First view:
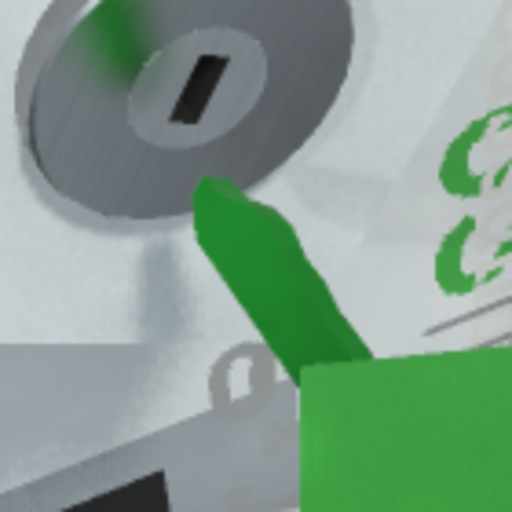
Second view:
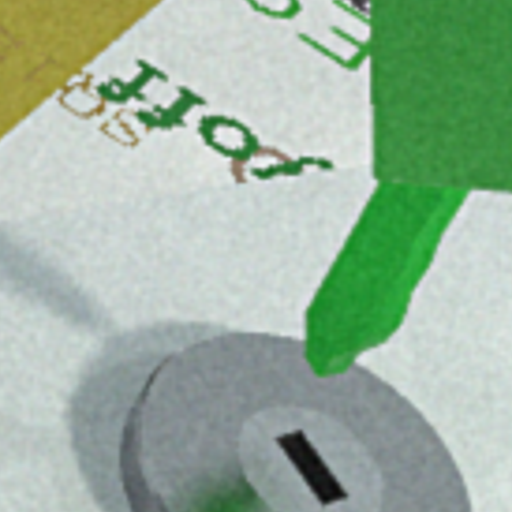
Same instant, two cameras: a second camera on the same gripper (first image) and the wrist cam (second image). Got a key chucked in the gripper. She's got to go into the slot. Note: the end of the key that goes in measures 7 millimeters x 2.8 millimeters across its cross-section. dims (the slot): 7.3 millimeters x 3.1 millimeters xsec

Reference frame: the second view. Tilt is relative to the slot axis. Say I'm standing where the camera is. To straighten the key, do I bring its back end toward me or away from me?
Away
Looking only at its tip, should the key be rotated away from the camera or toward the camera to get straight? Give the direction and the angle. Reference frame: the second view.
Toward the camera, 4°
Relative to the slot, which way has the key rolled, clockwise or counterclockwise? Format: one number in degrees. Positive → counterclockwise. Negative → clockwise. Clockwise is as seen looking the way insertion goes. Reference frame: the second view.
-5
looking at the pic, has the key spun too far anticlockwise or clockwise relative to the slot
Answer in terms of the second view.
clockwise
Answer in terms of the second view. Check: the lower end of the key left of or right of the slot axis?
Left
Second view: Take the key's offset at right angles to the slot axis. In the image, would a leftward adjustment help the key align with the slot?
No
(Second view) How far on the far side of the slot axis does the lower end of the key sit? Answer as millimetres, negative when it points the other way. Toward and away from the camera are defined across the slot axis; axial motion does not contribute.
+3
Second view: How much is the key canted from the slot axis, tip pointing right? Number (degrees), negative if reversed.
+1
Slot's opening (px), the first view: (198, 89)
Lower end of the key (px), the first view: (210, 186)
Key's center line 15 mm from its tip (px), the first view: (296, 307)
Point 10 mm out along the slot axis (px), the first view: (247, 166)
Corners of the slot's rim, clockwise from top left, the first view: (200, 53), (230, 56), (196, 124), (166, 121)
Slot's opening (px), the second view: (311, 467)
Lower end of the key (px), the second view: (325, 365)
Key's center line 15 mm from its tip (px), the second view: (399, 239)
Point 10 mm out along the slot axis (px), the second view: (363, 386)
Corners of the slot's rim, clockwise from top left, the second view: (273, 437), (300, 429), (349, 497), (322, 506)
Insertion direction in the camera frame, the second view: [-0.45, 0.76, 0.47]
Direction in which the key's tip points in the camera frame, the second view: [-0.42, 0.74, 0.53]
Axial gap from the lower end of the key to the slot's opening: 8 mm
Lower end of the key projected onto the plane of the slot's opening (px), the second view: (287, 426)
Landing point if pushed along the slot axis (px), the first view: (174, 128)
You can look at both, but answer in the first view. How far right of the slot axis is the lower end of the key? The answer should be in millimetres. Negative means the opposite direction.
-4
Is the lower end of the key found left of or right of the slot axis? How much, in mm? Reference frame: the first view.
4 mm left
